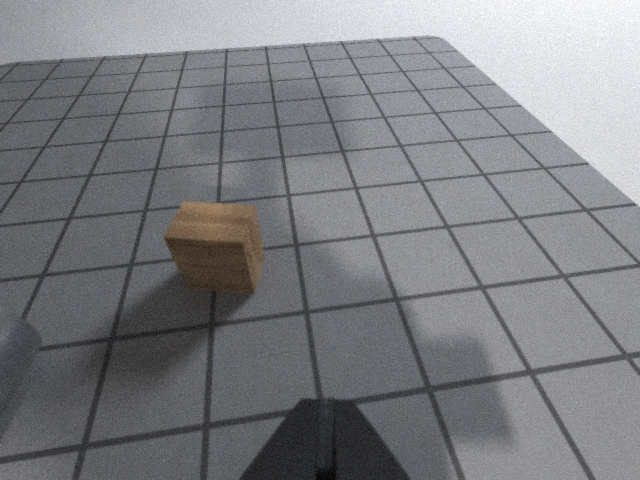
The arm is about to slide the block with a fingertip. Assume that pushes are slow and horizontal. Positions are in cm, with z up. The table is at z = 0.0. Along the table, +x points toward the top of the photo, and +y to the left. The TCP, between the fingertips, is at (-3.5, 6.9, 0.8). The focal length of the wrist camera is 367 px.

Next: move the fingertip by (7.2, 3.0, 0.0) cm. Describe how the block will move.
It slides, and turns counterclockwise by about 45° (seen from above).
